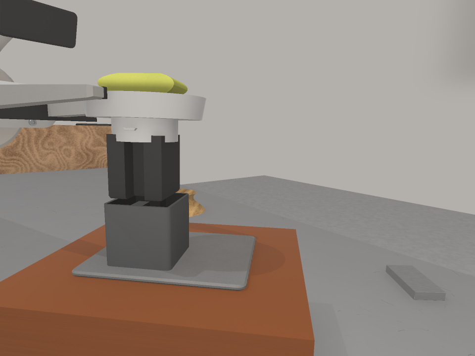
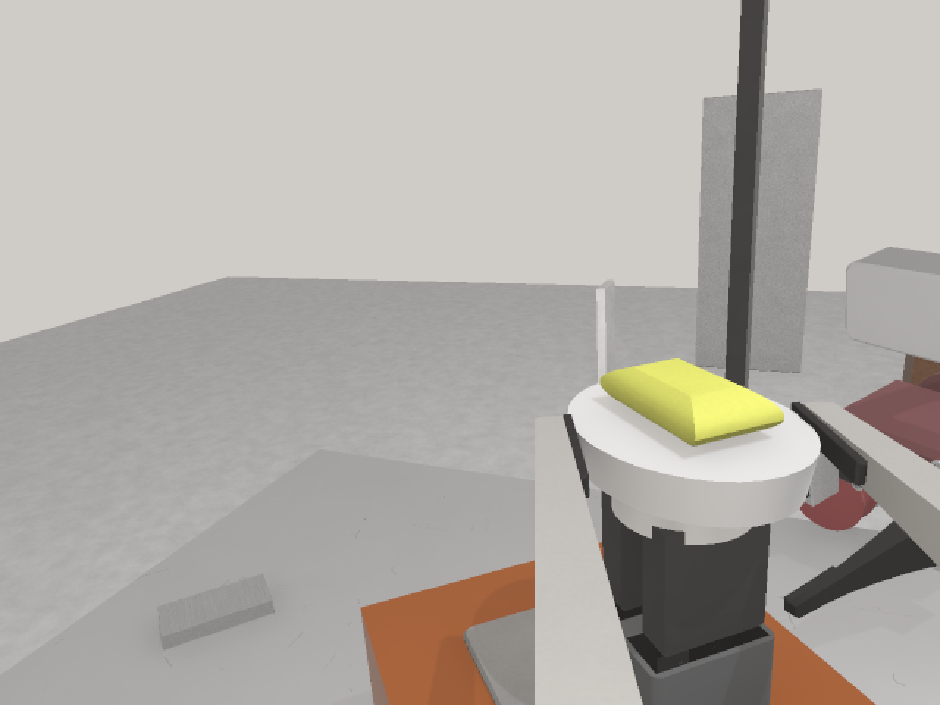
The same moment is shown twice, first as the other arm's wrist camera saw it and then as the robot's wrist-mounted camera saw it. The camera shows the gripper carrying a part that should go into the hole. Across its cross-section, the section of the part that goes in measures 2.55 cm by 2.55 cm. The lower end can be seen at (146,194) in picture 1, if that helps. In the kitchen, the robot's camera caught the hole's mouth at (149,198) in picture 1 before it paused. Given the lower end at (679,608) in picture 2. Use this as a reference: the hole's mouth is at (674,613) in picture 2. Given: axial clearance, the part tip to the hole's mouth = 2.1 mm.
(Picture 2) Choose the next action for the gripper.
It's lined up and straight, so slide it straight in.
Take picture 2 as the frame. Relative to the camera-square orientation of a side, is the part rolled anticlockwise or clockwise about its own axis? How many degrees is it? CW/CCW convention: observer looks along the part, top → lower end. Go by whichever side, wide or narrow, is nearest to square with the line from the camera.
anticlockwise, 35.7°
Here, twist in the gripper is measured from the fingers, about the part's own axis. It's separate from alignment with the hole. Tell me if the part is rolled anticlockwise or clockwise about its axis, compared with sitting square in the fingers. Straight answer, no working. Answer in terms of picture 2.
anticlockwise
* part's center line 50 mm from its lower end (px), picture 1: (144,90)
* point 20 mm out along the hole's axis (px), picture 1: (148,158)
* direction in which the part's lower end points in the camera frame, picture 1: [-0.03, 0.99, 0.16]
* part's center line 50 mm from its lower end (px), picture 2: (683,406)
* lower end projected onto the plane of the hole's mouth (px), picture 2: (679,615)
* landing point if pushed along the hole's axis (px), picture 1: (147,198)
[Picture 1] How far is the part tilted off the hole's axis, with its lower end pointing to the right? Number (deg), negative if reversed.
-0.5
